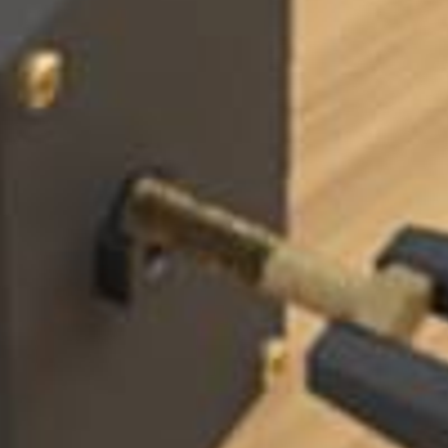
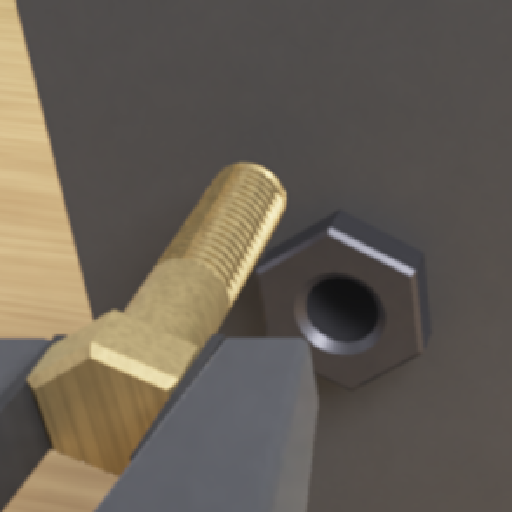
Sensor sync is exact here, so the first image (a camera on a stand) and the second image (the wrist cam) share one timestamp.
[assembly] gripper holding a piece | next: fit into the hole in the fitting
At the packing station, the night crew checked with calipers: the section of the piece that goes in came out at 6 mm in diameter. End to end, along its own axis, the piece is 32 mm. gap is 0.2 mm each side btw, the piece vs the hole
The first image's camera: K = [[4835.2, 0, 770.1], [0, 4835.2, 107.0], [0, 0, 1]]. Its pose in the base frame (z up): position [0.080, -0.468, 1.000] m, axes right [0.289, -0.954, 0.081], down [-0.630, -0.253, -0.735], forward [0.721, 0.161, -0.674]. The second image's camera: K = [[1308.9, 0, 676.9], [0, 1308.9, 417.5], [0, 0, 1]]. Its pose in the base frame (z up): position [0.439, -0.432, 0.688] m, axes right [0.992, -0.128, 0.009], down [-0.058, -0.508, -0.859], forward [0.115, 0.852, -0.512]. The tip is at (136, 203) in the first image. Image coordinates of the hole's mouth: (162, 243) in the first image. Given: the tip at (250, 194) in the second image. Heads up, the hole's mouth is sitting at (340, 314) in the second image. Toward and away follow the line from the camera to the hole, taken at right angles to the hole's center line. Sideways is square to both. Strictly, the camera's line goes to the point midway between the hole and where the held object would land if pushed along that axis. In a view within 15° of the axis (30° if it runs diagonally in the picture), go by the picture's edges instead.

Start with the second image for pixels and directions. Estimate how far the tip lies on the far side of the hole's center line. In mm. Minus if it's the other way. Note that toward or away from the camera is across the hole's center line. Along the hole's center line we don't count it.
-5.7
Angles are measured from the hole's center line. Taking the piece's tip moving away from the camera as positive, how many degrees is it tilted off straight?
-4°
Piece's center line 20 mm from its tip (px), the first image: (305, 279)
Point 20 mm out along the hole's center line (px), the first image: (328, 307)
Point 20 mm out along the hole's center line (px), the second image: (280, 434)
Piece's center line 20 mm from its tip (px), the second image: (173, 319)
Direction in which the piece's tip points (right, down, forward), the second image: [0.00, -0.58, 0.82]
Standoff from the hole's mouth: 0.4 mm
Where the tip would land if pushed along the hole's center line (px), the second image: (252, 192)
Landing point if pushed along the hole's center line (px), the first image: (133, 202)
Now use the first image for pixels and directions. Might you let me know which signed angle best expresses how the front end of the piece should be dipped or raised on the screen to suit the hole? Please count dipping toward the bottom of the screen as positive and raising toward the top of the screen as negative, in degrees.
+3°
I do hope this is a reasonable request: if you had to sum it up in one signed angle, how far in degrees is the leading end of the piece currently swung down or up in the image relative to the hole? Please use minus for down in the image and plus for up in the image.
+3°
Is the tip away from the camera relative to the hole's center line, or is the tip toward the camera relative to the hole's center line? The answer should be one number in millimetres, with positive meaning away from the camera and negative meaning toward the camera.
-12.2
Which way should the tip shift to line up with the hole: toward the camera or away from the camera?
Away
